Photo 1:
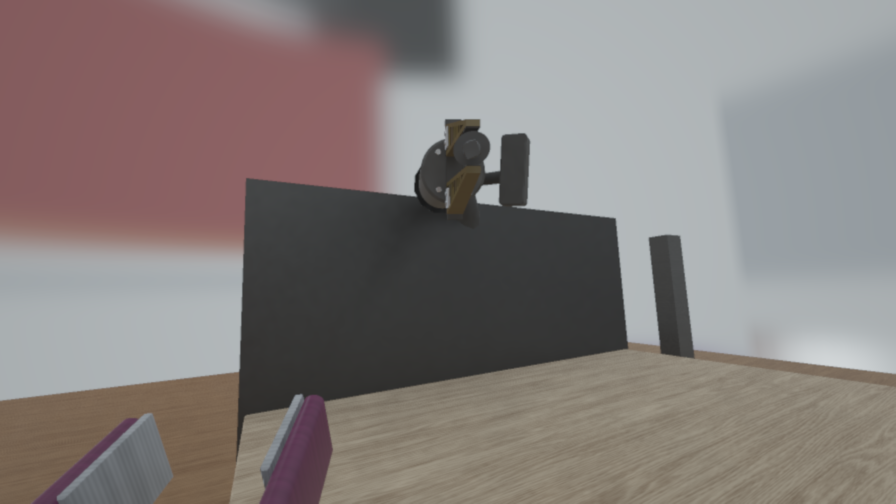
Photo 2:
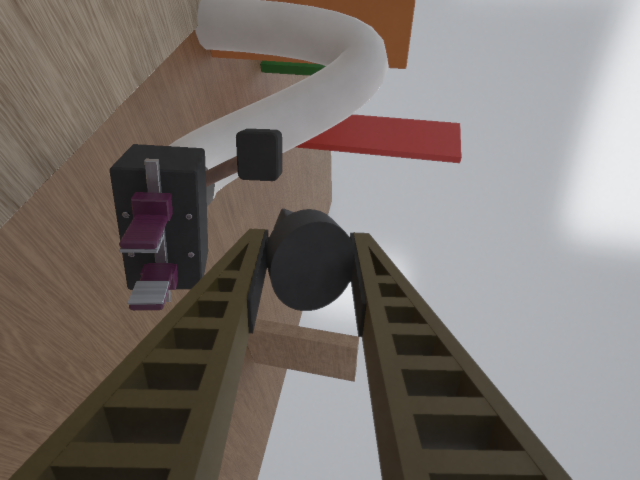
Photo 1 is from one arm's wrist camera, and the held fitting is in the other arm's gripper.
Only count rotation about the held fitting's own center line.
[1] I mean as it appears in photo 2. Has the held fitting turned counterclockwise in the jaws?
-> no
